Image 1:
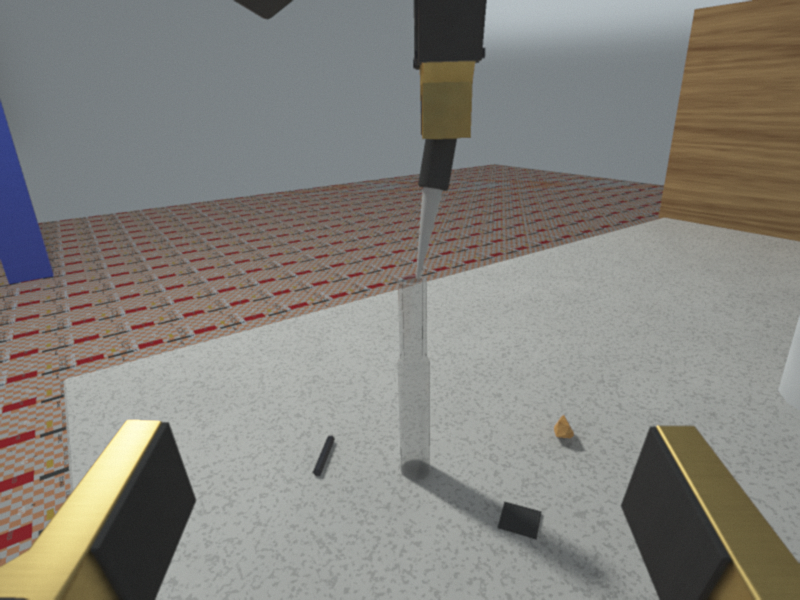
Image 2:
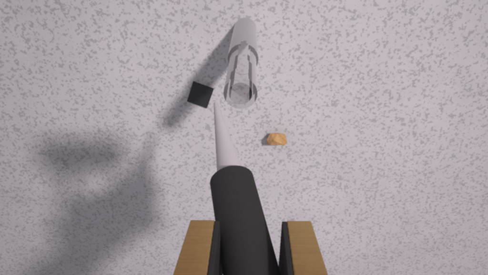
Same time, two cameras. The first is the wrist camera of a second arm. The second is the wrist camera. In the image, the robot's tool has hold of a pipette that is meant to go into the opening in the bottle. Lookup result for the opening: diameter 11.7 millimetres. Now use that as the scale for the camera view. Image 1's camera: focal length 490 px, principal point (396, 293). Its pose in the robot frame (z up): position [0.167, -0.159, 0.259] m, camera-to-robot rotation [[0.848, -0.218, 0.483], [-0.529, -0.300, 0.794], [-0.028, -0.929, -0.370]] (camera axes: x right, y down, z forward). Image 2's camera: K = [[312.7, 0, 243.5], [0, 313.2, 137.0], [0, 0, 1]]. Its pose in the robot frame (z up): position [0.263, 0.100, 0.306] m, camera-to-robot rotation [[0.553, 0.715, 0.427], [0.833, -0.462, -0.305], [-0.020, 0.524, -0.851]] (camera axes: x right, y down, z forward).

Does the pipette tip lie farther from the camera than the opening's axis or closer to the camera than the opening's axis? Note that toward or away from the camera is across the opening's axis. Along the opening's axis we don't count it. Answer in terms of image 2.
farther
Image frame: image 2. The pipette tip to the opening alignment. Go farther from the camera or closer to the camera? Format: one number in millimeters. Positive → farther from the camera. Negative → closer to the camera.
-5.1
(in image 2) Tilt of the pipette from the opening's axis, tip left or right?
left
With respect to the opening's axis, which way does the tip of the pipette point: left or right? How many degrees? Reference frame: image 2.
left, 13°
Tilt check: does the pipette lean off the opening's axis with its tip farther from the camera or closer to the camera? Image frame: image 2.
closer
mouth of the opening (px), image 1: (412, 279)
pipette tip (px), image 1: (417, 278)
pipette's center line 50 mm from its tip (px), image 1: (433, 186)
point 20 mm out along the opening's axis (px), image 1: (411, 246)
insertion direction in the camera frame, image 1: [0.03, 0.93, 0.37]
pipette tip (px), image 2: (215, 103)
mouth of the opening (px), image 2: (240, 93)
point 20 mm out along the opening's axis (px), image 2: (239, 112)
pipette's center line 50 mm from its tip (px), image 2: (231, 181)
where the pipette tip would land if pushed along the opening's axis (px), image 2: (216, 99)
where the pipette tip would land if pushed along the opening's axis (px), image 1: (417, 287)
